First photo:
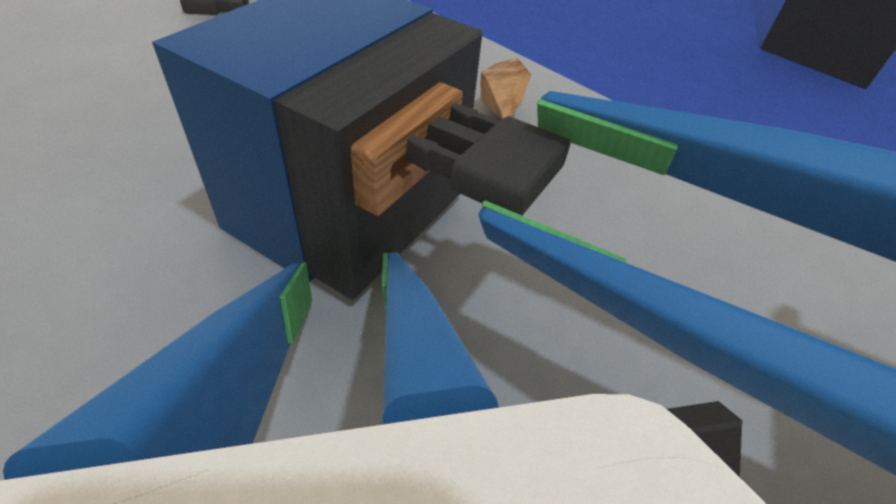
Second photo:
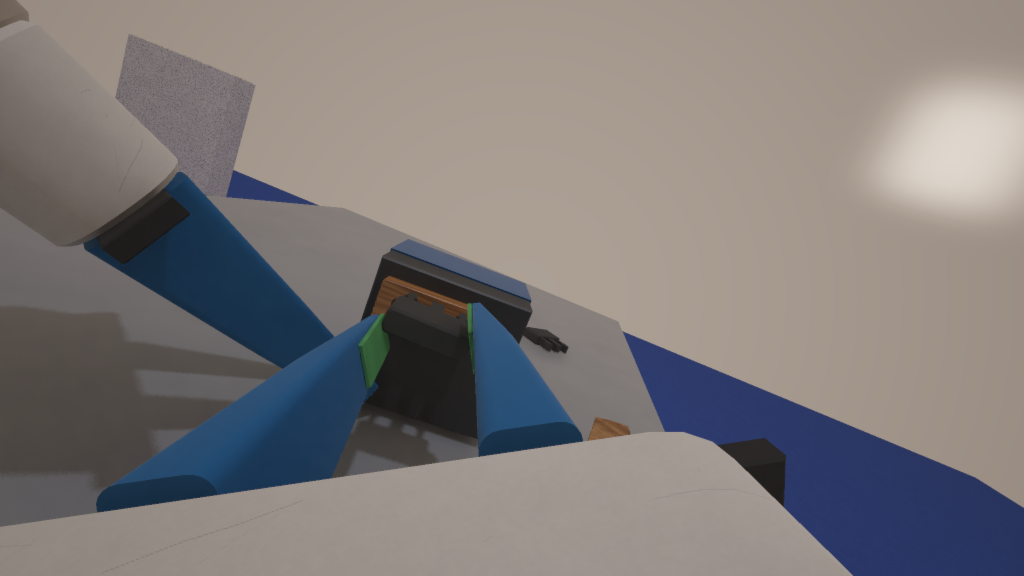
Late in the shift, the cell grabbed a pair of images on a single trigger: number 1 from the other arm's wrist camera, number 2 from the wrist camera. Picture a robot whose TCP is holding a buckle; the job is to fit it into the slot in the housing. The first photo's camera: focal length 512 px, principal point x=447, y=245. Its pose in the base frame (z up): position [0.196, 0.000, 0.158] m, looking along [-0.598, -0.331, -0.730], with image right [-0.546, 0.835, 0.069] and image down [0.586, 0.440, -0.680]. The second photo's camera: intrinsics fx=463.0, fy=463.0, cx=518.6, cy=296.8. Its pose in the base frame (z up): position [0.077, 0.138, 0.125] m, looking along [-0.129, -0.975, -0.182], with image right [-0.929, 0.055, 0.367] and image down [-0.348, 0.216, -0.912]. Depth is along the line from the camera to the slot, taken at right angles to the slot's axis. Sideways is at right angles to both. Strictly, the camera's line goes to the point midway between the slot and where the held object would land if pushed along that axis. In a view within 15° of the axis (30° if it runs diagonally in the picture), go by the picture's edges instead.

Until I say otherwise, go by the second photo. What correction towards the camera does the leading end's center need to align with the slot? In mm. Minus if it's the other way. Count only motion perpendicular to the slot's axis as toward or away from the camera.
-6.3

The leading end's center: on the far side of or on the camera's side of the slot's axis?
camera's side

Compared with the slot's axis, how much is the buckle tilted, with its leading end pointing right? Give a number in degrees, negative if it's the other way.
-1

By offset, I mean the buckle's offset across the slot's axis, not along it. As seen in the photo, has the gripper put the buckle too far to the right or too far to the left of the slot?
It has put it too far to the right.

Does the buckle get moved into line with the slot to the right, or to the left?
left

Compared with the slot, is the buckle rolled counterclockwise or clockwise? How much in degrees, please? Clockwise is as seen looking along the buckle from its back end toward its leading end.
clockwise, 3 degrees

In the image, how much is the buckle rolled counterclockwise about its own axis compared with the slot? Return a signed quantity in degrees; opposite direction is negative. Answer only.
-3

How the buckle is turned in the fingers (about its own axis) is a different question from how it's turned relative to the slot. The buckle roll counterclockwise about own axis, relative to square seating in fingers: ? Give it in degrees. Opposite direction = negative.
-30
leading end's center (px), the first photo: x=431, y=130
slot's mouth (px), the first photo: x=421, y=151
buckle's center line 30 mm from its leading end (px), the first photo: x=517, y=166
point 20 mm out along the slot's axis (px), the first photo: x=476, y=176
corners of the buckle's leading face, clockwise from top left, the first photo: x=406, y=138, x=455, y=102, x=453, y=123, x=405, y=160
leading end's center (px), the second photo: x=436, y=310
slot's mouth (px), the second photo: x=423, y=318
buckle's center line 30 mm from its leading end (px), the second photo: x=428, y=328
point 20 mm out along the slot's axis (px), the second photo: x=416, y=330
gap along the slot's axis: 0.4 mm
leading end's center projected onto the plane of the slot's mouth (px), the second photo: x=436, y=310
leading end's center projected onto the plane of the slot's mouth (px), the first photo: x=430, y=129
